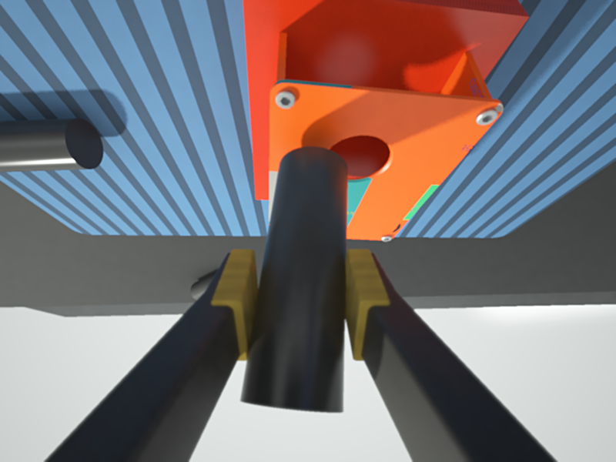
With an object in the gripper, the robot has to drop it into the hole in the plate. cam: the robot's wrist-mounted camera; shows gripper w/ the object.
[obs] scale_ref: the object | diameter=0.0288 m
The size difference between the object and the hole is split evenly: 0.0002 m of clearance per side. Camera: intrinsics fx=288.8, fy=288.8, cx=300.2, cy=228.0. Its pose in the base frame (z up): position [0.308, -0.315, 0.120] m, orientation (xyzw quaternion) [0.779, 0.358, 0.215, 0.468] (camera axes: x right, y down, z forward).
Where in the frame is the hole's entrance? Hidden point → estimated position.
[357, 161]
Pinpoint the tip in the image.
[313, 171]
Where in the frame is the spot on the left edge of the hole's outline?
[324, 164]
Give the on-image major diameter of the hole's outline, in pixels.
67 px
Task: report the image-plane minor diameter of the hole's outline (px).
43 px
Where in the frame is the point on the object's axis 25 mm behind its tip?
[308, 223]
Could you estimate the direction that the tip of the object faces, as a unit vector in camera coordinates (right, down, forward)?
[0.09, -0.88, 0.47]
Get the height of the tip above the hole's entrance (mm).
10.4 mm
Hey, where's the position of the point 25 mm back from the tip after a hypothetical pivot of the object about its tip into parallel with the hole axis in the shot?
[314, 224]
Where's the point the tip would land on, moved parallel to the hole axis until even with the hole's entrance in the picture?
[312, 152]
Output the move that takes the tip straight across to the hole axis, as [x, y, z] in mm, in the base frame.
[17.5, 11.7, 0.0]
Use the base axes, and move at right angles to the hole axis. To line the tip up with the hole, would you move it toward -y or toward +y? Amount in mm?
+y, 11.7 mm
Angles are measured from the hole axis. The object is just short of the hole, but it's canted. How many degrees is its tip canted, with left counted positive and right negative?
-5°
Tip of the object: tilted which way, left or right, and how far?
5° to the right
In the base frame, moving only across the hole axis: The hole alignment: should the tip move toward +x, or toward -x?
+x
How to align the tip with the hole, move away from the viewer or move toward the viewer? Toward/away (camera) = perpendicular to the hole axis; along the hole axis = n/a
Away
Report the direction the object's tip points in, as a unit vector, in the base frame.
[0.07, 0.07, -1.00]
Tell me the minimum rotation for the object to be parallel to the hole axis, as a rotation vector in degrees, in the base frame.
[-4, 4, 0]
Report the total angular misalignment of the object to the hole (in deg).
5°
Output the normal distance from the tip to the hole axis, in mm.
21.0 mm
